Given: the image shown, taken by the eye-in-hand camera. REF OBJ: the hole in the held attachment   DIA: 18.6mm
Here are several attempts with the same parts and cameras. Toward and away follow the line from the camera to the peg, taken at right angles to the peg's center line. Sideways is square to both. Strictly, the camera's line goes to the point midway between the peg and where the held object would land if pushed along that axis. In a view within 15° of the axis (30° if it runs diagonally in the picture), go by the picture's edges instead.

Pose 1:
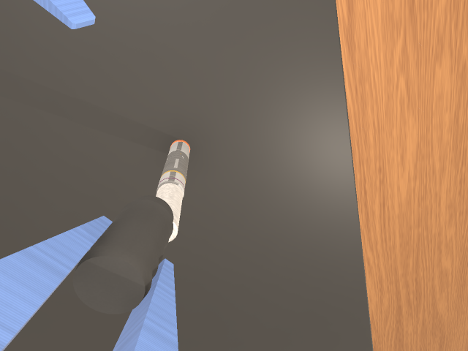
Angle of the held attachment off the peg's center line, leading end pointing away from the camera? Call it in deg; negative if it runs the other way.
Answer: +3
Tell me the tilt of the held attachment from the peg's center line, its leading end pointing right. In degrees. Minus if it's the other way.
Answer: +7
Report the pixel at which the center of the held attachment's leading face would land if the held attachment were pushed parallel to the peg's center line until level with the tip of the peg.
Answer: (151,214)
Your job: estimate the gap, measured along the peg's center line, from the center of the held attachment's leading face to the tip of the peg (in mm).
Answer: 1.7 mm

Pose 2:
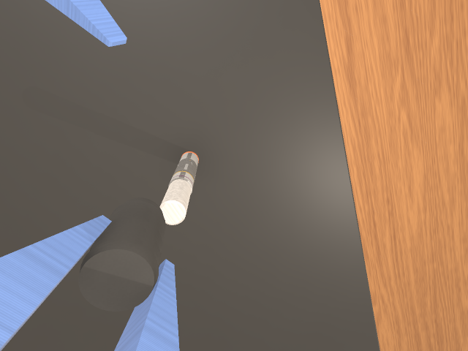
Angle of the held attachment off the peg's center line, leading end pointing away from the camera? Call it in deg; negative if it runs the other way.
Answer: +4
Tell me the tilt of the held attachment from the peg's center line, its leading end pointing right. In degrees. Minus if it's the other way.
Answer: -4
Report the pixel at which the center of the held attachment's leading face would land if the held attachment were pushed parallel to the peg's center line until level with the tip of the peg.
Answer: (151,198)
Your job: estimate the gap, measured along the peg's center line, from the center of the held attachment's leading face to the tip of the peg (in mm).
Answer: 27.1 mm

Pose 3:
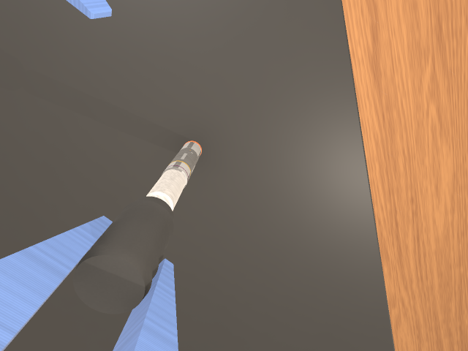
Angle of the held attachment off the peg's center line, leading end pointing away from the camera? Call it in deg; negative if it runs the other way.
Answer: 0
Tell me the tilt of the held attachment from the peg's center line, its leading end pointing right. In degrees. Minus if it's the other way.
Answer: 0
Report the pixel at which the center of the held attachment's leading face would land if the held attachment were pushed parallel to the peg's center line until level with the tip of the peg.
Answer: (157,206)
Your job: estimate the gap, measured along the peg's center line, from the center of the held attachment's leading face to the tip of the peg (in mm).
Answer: 12.1 mm

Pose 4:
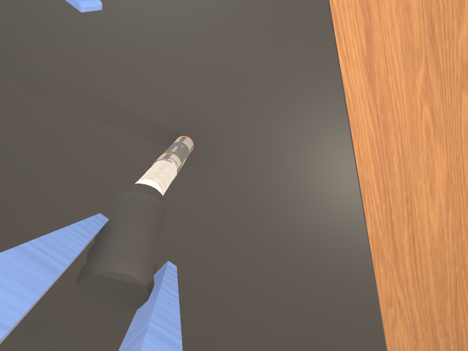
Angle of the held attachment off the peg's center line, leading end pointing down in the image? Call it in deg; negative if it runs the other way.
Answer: -16
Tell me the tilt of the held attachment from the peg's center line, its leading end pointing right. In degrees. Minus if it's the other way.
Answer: -4
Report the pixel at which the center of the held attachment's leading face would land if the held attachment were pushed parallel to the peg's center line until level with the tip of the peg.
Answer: (152,188)
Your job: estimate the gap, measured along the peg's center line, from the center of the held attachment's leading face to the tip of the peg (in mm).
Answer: 19.6 mm

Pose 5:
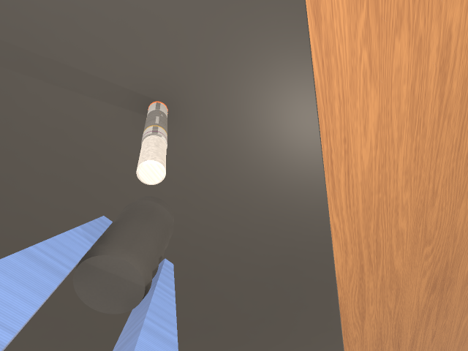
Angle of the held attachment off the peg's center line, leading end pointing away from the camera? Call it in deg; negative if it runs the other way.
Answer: +8
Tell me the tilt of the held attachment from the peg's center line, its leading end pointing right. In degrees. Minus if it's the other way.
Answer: +14
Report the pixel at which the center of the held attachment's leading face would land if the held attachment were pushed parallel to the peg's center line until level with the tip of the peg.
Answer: (154,185)
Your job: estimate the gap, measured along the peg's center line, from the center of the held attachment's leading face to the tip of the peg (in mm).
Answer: 31.9 mm

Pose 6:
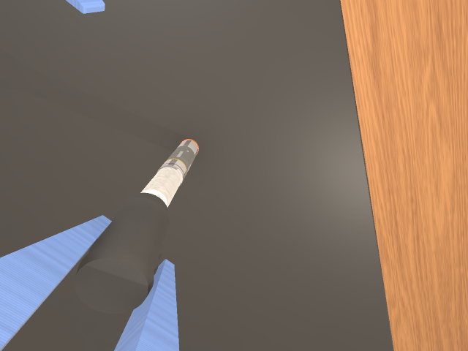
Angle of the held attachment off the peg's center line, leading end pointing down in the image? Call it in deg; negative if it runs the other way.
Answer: -3
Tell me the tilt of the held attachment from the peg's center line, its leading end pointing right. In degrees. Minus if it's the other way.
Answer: -4
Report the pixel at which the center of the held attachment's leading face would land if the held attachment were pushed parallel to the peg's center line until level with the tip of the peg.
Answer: (151,204)
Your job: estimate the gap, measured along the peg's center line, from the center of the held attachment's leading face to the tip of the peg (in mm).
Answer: 10.1 mm

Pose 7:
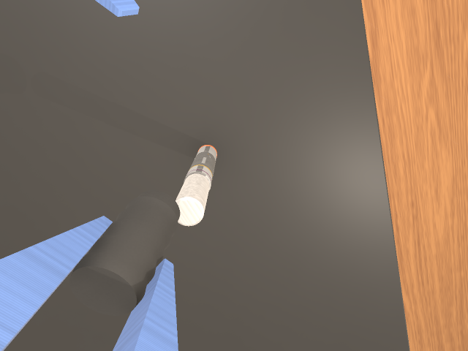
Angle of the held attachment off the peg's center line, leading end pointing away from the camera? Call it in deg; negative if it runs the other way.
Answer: -13
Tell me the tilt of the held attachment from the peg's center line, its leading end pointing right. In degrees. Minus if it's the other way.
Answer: +3
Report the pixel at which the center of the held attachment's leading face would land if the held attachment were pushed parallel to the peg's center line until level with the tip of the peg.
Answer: (159,206)
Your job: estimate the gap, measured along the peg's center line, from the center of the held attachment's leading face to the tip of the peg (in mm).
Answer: 4.1 mm

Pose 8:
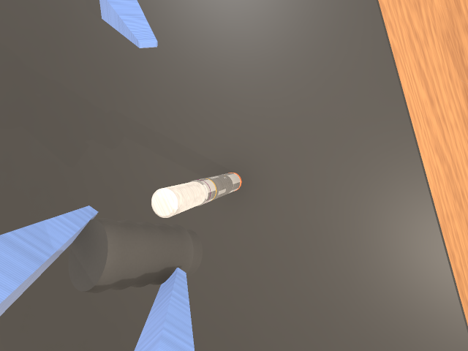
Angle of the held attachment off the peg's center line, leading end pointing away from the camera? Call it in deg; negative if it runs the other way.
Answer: -9
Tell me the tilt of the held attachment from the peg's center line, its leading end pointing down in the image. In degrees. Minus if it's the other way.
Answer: +22
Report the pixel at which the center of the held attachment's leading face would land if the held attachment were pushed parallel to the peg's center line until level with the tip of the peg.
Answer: (195,244)
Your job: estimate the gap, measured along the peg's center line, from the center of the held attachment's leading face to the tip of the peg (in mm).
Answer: 12.8 mm
